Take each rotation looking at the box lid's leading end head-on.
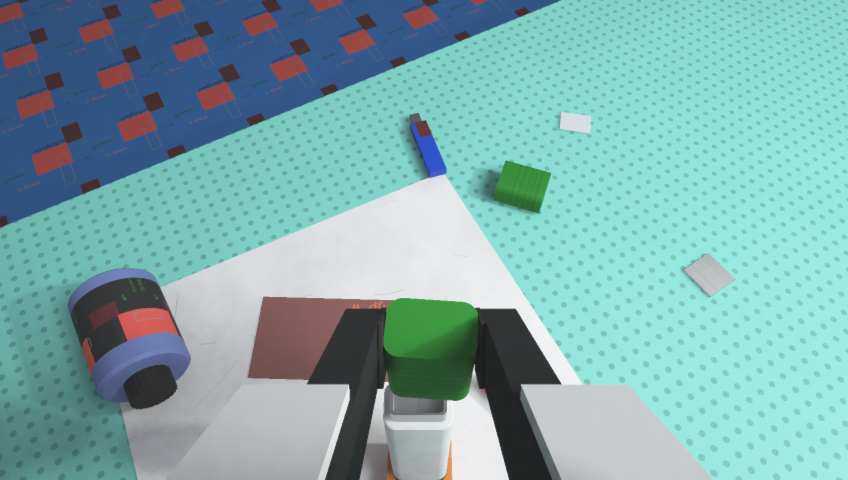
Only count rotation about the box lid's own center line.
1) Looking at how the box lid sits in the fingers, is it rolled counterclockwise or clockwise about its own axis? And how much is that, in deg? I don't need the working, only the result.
Counterclockwise, 4 deg
